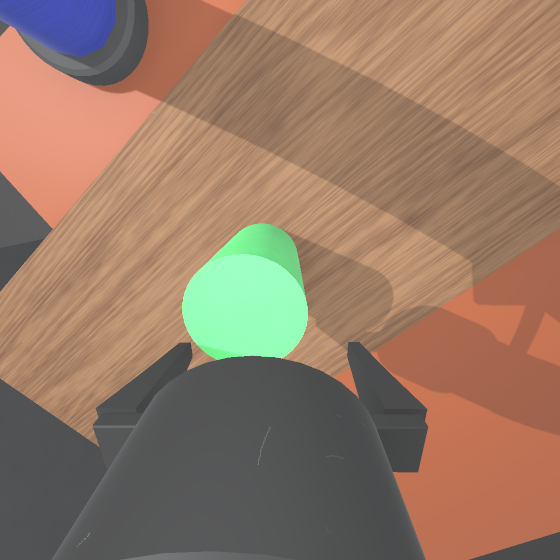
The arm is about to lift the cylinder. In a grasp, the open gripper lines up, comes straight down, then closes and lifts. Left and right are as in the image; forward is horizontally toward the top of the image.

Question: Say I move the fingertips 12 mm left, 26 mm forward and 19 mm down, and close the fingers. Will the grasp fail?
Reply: No
